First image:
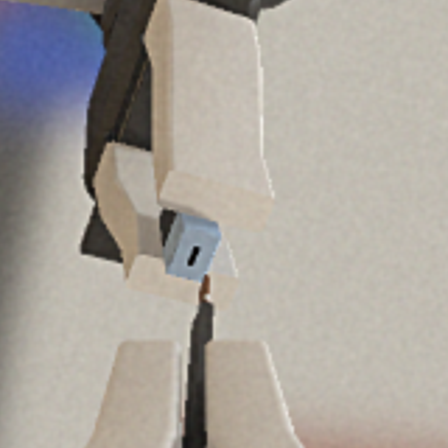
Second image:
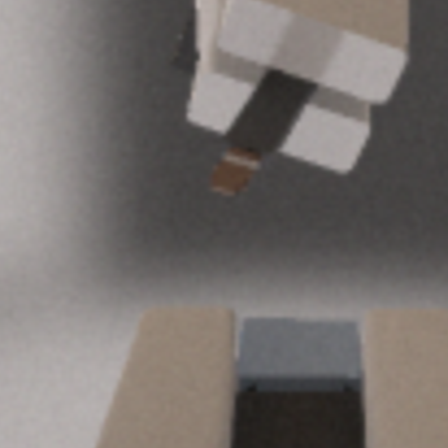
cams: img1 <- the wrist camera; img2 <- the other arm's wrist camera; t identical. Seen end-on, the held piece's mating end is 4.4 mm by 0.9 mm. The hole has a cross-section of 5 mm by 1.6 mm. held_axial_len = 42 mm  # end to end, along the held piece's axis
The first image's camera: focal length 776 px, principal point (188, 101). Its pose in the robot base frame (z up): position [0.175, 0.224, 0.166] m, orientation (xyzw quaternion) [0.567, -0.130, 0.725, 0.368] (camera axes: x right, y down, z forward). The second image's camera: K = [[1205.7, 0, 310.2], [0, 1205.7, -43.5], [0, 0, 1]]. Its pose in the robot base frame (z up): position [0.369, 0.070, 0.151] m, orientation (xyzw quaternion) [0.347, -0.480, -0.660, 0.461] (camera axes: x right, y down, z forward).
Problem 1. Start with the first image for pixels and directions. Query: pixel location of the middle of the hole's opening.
(193, 256)

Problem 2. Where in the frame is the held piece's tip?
(205, 278)

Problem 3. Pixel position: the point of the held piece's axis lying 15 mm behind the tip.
(200, 353)

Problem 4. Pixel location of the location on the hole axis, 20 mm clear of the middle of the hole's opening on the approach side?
(205, 317)

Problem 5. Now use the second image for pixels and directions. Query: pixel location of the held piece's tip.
(222, 190)

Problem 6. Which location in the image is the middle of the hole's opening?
(299, 348)

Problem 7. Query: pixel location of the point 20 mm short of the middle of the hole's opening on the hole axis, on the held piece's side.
(301, 228)

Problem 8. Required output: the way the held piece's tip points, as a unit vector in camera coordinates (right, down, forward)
[-0.31, 0.44, -0.84]

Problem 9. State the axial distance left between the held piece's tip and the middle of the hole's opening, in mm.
22

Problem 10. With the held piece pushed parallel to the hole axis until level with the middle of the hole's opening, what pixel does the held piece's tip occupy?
(208, 319)

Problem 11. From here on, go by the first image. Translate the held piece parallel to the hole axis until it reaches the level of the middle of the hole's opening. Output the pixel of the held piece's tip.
(192, 214)

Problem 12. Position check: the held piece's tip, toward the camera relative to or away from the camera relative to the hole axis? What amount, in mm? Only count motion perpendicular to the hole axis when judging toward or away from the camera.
10 mm toward

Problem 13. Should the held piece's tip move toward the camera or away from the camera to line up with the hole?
Away

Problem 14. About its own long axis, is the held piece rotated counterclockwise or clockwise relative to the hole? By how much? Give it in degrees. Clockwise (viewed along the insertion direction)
Hard to tell from this view: probably between 20.0° clockwise and 9.0° counterclockwise. I'd look again from closer, or from another side.

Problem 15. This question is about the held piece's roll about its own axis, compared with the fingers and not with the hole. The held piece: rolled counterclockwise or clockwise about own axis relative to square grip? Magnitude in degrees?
Unclear from this view: probably between 24.0° clockwise and 5.0° counterclockwise. A closer look or another angle would help.

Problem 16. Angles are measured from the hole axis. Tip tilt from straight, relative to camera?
14.5° toward the camera.
